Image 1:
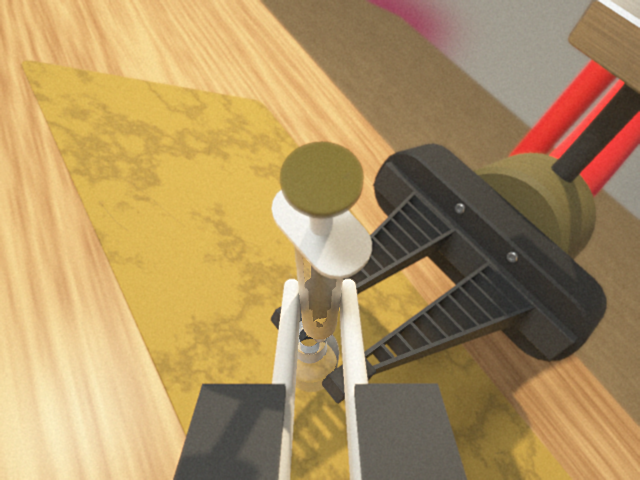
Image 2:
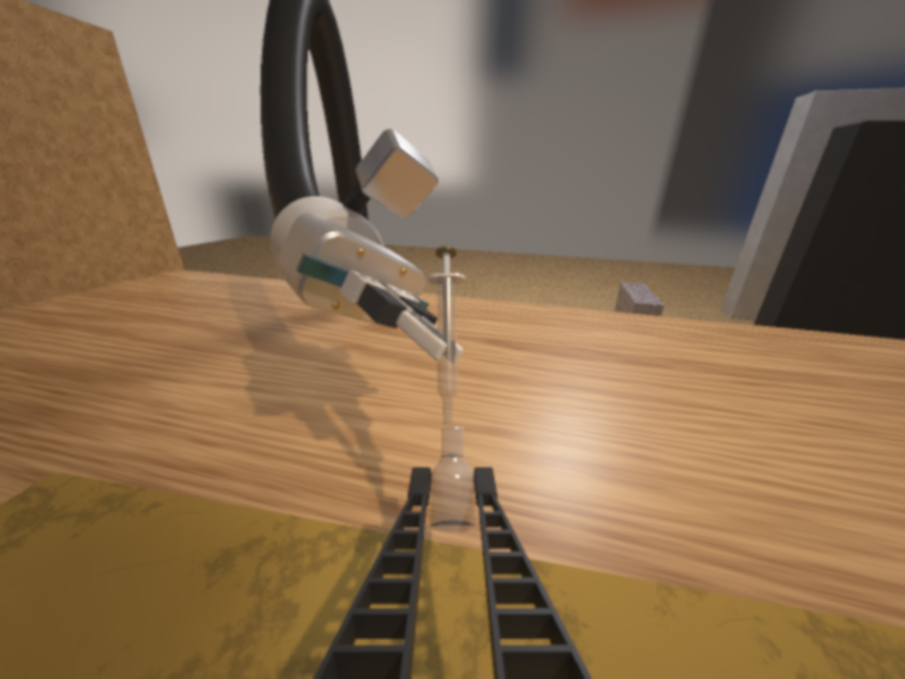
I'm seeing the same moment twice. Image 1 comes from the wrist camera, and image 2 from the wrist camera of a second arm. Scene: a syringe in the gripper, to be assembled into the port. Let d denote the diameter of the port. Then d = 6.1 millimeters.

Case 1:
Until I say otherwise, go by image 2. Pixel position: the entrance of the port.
x=452, y=427

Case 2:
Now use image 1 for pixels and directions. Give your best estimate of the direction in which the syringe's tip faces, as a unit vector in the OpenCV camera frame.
[0.00, 0.42, 0.91]

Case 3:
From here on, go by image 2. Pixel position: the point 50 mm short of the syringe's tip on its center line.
x=446, y=322

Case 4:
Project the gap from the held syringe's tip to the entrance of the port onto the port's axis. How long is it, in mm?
2 mm

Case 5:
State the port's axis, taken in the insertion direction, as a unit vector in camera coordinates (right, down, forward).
[0.00, 0.97, -0.24]

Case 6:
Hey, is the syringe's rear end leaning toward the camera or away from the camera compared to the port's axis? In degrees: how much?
away, 1 degree

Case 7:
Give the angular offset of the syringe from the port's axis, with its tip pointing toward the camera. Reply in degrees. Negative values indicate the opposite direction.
+1

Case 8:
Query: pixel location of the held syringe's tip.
x=448, y=424

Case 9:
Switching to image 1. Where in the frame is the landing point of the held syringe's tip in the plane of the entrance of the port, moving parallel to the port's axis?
x=319, y=336

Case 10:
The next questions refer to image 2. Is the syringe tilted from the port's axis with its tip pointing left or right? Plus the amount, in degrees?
right, 1 degree

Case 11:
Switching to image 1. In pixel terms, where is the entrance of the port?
x=309, y=336

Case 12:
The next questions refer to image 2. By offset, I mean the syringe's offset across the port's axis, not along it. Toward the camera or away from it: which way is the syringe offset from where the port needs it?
Toward

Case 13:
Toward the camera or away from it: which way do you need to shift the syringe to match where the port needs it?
Away

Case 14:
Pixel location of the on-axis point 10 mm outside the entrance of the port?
x=452, y=406

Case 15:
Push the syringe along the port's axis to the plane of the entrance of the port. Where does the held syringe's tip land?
x=448, y=427

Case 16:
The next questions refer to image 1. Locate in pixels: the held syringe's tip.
x=319, y=335

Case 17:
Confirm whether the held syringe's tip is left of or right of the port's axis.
right

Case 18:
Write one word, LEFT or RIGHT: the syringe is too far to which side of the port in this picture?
RIGHT
